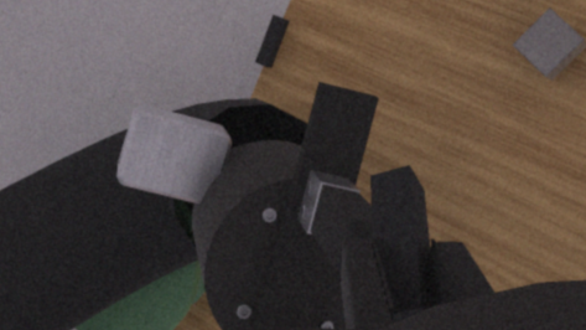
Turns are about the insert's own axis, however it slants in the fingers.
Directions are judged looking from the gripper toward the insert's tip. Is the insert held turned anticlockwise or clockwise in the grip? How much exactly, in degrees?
anticlockwise, 26.5°
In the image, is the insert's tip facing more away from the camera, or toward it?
away
